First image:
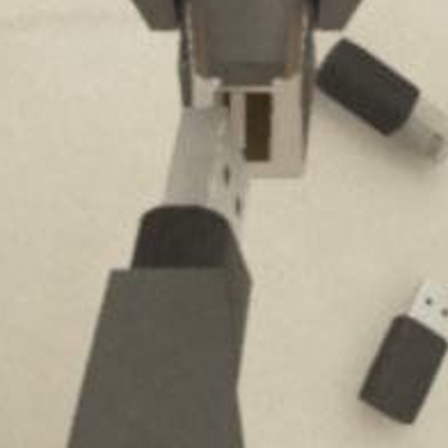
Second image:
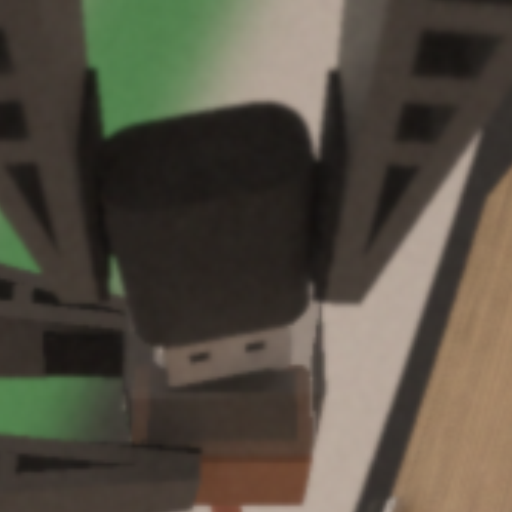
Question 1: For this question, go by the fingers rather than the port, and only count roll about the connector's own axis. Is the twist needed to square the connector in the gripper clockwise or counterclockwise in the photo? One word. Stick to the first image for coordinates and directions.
clockwise
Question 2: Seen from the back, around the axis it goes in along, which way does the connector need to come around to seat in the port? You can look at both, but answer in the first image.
Clockwise
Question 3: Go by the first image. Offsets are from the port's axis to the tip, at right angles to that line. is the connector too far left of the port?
yes
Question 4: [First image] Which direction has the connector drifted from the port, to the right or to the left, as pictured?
It has drifted to the left.
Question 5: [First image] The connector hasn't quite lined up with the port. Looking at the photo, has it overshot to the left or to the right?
It has overshot to the left.
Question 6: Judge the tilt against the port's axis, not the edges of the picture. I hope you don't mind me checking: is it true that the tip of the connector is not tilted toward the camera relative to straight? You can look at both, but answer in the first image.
Yes
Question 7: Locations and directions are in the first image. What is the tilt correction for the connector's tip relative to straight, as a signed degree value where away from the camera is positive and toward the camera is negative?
-3°
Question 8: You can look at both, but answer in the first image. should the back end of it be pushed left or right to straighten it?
right
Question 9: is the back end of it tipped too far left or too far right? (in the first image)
left
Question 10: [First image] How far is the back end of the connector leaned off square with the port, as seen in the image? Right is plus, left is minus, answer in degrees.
-7°
